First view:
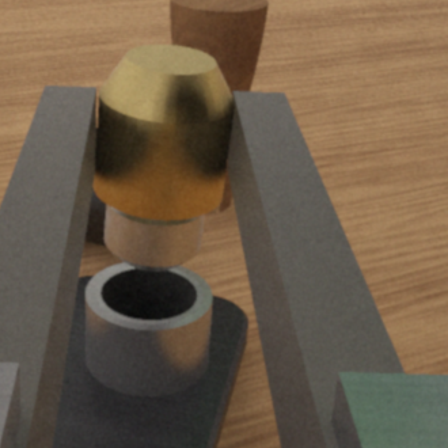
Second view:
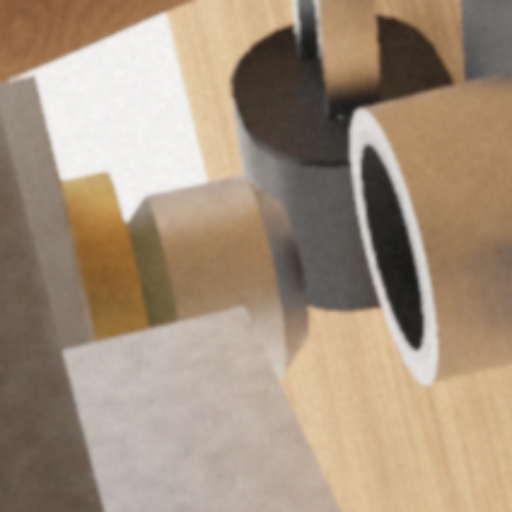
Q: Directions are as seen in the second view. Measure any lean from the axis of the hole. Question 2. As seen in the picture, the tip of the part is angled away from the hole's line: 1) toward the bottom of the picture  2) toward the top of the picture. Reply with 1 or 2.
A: 1
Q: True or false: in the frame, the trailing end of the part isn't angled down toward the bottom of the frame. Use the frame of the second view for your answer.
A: True
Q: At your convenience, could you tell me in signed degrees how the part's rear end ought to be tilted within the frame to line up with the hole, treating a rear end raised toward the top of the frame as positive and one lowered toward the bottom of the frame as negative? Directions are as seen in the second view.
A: -2°
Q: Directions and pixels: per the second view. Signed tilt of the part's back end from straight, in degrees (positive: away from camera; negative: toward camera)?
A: -3°
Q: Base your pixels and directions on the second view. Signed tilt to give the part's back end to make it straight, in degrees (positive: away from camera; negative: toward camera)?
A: +3°
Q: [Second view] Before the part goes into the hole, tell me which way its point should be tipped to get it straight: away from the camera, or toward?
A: Toward
